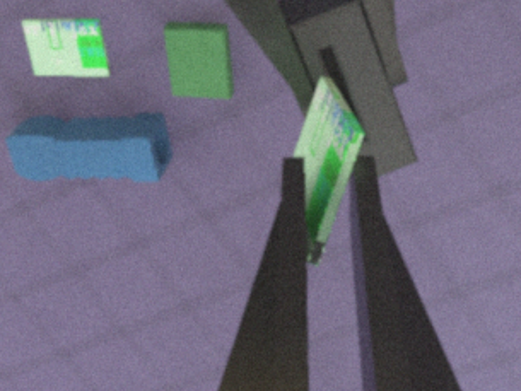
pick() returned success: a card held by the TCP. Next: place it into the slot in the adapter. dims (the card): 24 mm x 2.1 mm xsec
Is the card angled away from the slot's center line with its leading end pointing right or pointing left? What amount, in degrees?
4 degrees left
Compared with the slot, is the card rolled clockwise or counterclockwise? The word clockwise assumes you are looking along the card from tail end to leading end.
Clockwise
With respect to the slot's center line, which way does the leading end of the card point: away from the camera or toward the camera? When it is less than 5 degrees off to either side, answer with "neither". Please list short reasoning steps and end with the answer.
If it were straight, the card would be seen about 33° from end-on
It's seen about 22° from end-on
Its tail end leans 33 - 22 = 11° toward the camera, so its leading end points away from the camera
Answer: Away
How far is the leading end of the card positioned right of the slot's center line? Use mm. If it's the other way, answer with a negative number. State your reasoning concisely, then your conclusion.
Leading end at [307, 130], slot at [344, 98]
Gap along the axis ≈ 2.4 mm
Pushed straight in, it lands at [305, 124]
Its miss has a component of 45.3 px left
Scale that way ≈ 4.77 px/mm
Offset = 45.3 / 4.77 = 9.5 mm
Answer: -9.5
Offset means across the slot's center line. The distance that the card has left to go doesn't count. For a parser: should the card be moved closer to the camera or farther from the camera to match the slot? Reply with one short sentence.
It should be moved closer to the camera.
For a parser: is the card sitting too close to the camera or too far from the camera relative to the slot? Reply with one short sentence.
It is too far from the camera.
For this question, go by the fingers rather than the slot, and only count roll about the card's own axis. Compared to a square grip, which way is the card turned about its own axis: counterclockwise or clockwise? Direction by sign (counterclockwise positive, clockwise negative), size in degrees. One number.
-20
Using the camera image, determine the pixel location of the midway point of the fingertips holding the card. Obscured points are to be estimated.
[327, 175]
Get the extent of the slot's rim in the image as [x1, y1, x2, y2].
[319, 47, 368, 147]
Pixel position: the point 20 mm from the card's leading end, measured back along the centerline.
[323, 170]
